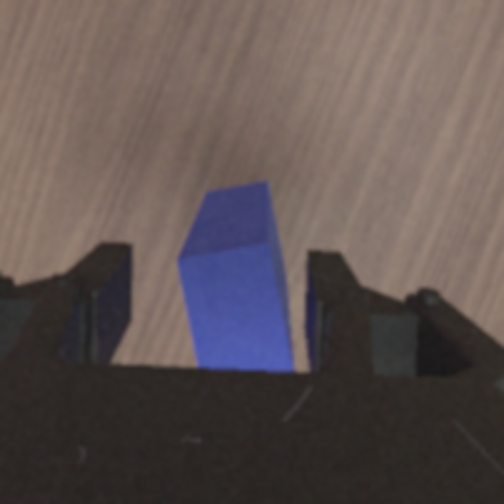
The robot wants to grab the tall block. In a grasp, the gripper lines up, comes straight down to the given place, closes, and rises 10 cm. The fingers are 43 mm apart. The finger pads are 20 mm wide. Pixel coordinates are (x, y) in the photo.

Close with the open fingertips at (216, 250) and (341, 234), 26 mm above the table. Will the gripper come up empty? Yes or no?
Yes
